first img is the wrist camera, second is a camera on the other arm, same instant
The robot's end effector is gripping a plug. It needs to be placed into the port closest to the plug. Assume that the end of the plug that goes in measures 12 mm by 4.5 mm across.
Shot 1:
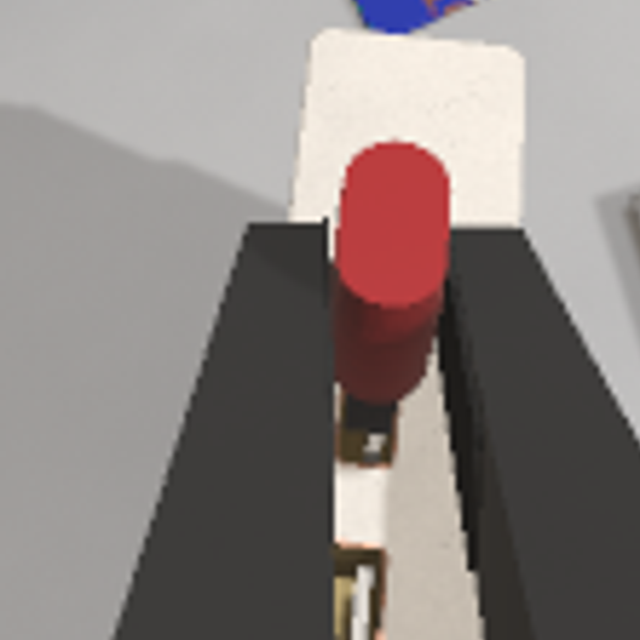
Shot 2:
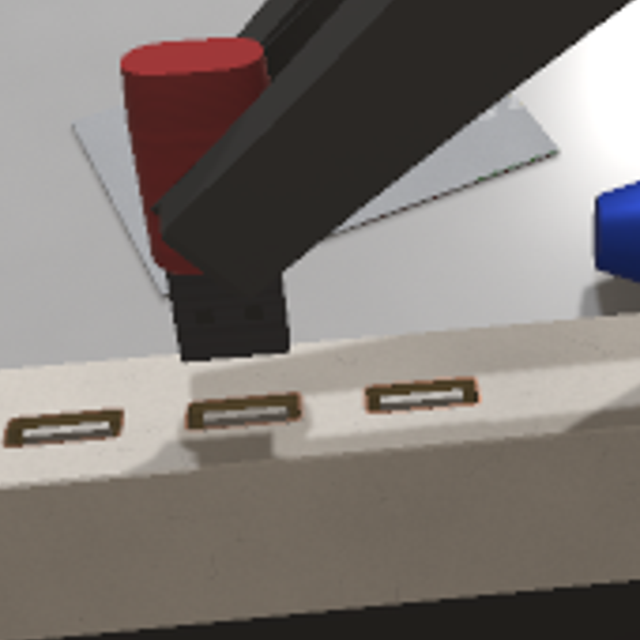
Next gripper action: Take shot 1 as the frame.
It's lined up and straight, so slide it straight in.

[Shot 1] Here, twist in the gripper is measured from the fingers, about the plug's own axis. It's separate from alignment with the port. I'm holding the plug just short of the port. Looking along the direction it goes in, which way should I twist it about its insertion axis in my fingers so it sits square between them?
Counterclockwise

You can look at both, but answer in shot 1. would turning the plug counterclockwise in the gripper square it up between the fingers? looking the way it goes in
yes
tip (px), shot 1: (373, 370)
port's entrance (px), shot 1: (369, 398)
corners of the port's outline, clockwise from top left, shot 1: (348, 332), (401, 338), (391, 467), (336, 460)
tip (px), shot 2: (236, 348)
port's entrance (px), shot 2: (244, 411)
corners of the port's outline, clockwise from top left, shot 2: (189, 403), (299, 393), (300, 419), (187, 430)
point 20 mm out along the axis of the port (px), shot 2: (220, 258)
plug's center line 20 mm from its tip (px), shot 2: (211, 184)
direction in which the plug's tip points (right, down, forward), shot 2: [0.04, 0.80, 0.60]
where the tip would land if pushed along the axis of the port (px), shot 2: (245, 411)
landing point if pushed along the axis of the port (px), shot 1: (369, 400)
